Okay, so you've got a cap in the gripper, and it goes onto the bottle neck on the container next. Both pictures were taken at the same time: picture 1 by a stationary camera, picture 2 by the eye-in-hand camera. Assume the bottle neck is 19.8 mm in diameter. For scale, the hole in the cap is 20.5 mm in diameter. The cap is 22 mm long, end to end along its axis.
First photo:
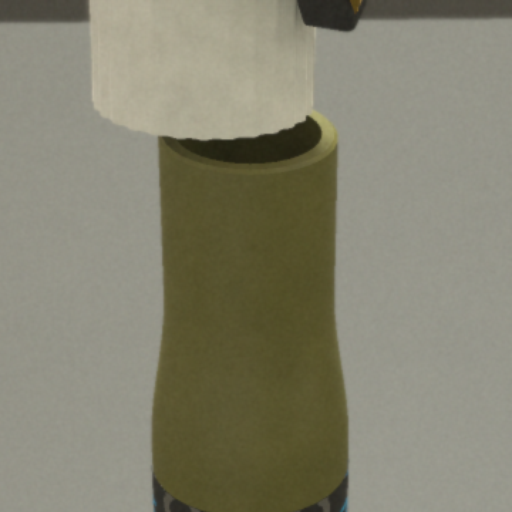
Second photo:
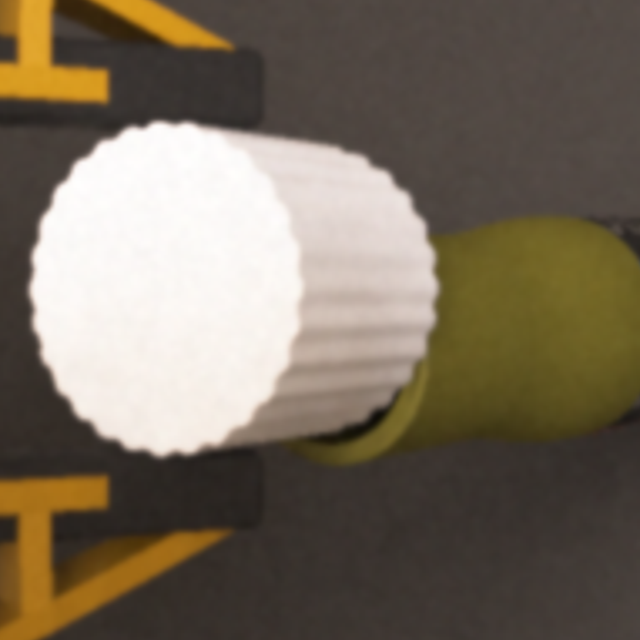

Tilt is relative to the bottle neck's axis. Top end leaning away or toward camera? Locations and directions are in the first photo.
away
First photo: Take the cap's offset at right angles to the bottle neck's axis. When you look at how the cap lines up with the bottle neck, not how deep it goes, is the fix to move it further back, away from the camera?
No
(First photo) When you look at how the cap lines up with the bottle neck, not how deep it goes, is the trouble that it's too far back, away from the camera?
Yes
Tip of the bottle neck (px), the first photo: (248, 131)
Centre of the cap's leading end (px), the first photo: (203, 102)
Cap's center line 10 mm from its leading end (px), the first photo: (203, 12)
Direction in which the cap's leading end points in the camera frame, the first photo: [-0.06, 0.87, 0.50]
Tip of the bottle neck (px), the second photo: (326, 350)
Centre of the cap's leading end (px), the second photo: (308, 289)
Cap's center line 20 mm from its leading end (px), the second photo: (170, 289)
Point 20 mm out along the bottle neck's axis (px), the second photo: (174, 365)
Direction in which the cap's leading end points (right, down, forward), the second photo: [0.49, 0.00, 0.87]
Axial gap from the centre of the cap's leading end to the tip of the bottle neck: 2.4 mm
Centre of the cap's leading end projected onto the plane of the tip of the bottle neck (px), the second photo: (324, 288)
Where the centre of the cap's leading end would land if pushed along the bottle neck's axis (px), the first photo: (204, 123)
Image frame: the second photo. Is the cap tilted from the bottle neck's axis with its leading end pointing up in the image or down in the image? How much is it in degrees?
Down, 1.1°
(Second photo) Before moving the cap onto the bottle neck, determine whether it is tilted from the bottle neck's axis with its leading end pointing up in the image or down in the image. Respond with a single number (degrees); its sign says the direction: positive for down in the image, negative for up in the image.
1.1
